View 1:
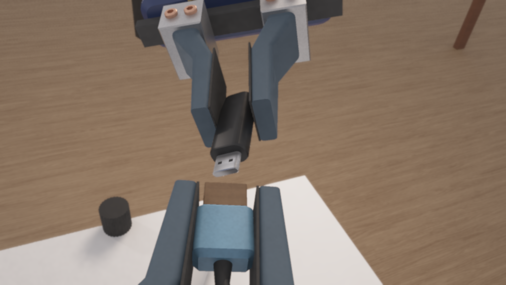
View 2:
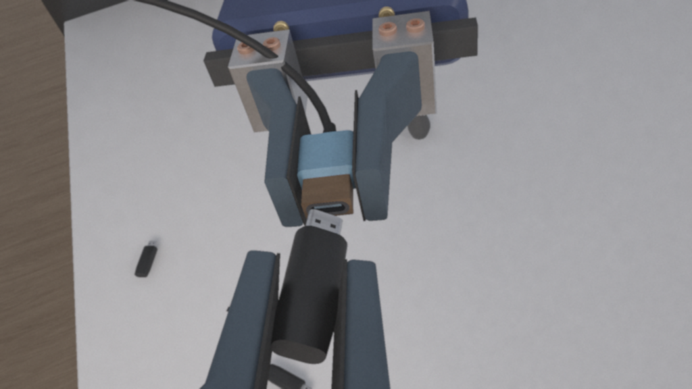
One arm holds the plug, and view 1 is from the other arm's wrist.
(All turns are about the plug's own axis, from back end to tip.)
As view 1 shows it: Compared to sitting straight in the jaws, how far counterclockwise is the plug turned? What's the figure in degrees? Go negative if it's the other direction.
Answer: 13.5
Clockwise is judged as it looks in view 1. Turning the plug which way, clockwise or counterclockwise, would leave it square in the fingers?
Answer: Clockwise
